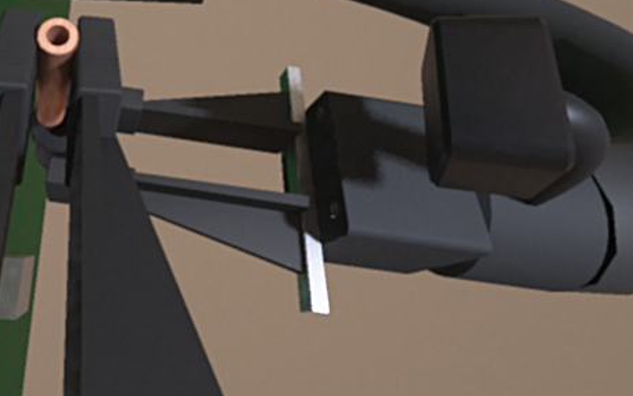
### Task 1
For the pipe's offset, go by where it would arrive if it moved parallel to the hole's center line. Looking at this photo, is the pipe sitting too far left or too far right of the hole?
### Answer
It's sitting too far left.

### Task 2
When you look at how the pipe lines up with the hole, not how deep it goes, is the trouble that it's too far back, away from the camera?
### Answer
No

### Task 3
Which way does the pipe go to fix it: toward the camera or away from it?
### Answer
Away from the camera, 2 mm.

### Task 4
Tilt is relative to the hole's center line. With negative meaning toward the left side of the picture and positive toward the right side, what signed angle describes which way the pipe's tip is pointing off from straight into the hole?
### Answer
-3°

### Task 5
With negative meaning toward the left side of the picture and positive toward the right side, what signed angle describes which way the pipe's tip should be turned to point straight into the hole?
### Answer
+3°

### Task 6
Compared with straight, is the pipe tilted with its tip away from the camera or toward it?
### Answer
It's tilted with its tip away from the camera.
